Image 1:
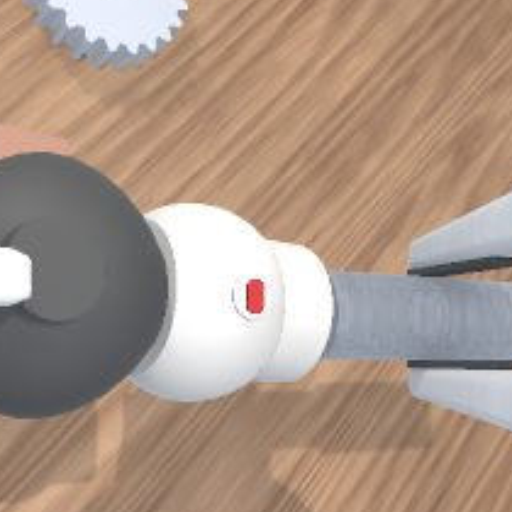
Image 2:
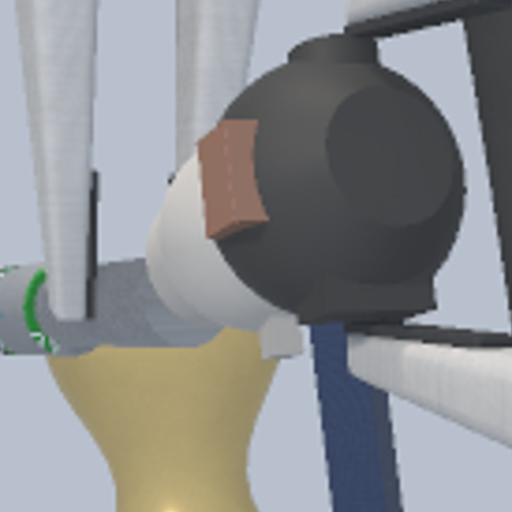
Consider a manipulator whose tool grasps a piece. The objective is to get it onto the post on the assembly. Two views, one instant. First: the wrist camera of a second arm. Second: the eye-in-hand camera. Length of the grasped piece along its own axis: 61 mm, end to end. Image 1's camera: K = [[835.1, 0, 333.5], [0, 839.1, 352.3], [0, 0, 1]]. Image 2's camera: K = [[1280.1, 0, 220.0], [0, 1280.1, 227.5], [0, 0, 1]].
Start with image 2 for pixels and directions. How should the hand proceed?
Tilt the piece's back end 9.5° down in the image and 2.2° away from the camera, pivoting on its leading end. Move the piece 0.0065 m down in the image and 0.0009 m toward the camera. Then slide it straight on.
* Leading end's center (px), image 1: x=288, y=313
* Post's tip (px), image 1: x=314, y=315
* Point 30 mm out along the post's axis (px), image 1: x=160, y=310
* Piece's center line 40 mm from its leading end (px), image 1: x=67, y=289
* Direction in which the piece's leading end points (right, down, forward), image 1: [0.75, 0.06, 0.66]
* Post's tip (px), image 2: x=188, y=299
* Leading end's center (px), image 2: x=211, y=259
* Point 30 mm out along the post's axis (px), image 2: x=268, y=294
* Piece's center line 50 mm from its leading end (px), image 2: x=351, y=178
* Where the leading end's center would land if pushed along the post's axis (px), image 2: x=189, y=261
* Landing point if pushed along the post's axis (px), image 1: x=333, y=315
